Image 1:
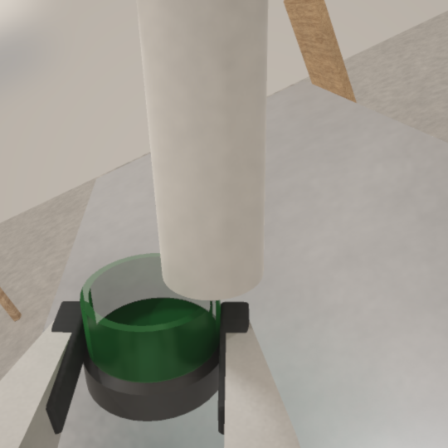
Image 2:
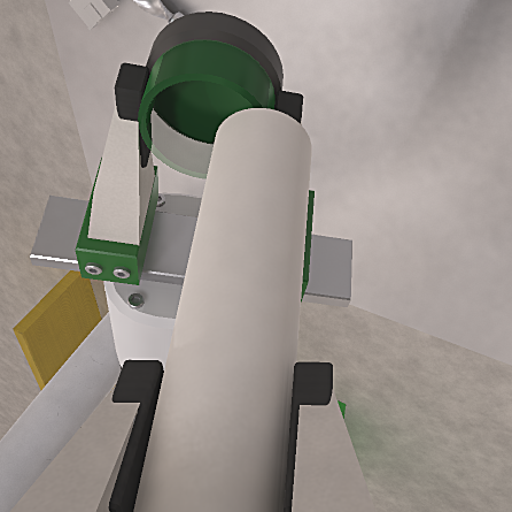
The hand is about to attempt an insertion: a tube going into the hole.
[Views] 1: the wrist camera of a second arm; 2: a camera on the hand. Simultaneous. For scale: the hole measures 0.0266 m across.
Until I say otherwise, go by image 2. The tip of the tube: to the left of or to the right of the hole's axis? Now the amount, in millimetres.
13.5 mm right
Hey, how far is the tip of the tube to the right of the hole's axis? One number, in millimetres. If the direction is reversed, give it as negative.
13.5
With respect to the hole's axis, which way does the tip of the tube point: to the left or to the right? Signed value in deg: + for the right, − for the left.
1
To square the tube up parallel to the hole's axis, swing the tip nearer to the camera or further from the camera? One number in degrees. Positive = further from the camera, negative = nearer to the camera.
0
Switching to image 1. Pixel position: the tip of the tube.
(213, 270)
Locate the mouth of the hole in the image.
(151, 287)
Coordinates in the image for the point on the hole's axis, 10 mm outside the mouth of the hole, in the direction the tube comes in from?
(147, 247)
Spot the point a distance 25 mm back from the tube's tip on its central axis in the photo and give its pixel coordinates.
(209, 160)
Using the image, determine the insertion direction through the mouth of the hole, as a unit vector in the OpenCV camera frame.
[0.00, 0.89, 0.45]
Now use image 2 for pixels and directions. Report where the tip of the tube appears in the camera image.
(263, 147)
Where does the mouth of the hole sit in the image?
(205, 130)
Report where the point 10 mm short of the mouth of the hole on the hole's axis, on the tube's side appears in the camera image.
(199, 159)
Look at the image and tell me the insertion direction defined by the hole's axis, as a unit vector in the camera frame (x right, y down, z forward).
[0.02, -0.76, 0.65]
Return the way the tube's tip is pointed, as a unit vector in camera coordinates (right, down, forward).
[0.04, -0.76, 0.65]
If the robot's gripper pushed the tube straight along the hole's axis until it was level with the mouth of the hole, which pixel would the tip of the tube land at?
(264, 137)
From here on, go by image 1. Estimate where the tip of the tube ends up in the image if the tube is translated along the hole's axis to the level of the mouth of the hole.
(213, 285)
